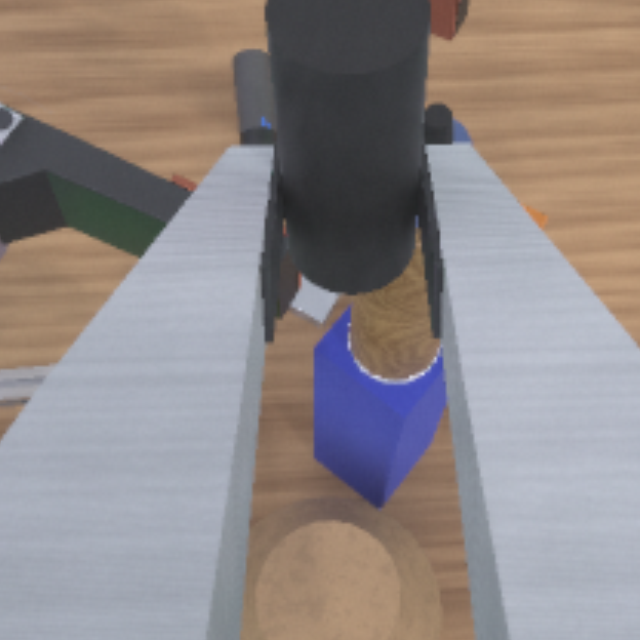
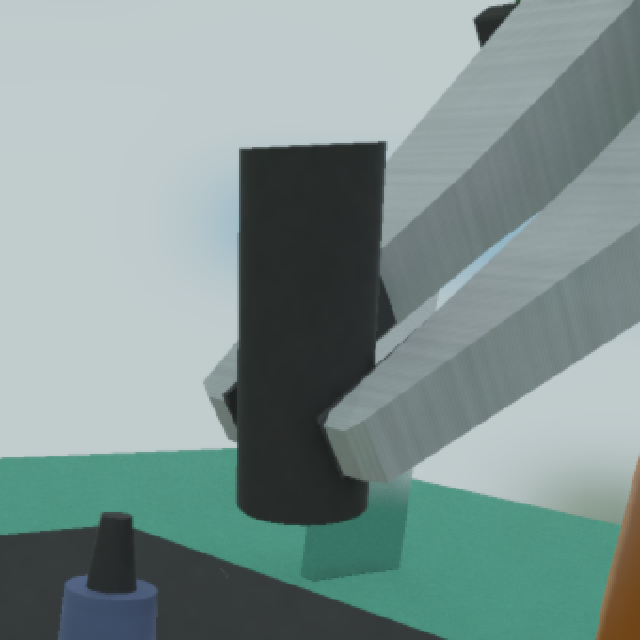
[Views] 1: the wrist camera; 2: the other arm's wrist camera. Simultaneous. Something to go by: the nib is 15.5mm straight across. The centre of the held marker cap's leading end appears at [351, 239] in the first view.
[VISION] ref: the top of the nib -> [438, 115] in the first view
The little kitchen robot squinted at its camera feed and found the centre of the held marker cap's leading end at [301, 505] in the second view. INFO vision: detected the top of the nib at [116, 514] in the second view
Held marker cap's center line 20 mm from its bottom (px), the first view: [350, 161]
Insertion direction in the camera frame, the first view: [-0.09, 0.45, 0.89]
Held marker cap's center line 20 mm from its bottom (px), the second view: [305, 370]
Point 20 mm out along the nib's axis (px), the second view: [126, 378]
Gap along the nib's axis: 3 mm
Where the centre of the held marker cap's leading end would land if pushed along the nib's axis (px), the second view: [298, 526]
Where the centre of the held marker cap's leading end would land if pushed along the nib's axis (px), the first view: [351, 247]
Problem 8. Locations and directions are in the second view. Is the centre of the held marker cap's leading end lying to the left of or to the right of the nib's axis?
Right
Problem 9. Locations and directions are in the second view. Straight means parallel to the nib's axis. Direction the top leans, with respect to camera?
Toward the camera.
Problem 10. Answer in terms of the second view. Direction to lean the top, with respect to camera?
Away from the camera.
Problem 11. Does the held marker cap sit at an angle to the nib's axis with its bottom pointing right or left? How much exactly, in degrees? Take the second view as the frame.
5° right
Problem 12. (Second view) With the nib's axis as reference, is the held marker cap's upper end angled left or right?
Left
